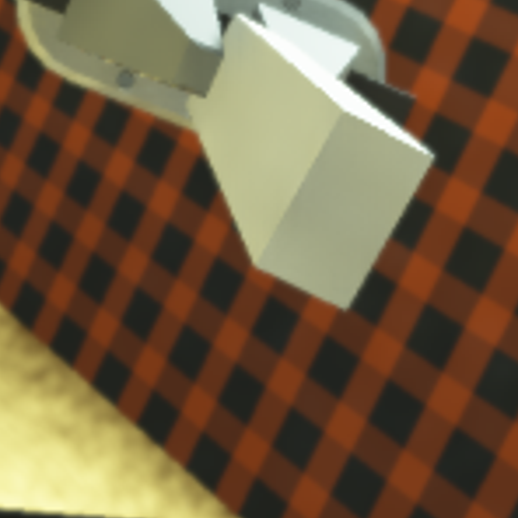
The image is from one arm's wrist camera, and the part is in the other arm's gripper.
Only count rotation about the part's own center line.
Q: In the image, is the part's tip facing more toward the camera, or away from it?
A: toward
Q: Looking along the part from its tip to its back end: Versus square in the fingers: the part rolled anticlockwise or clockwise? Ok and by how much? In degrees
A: 5° clockwise
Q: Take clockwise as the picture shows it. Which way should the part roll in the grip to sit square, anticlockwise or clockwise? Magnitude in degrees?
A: 5° anticlockwise
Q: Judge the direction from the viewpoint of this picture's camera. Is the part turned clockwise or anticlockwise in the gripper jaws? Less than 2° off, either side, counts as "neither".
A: clockwise
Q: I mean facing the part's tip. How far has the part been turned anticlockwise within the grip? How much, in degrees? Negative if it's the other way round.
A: -5
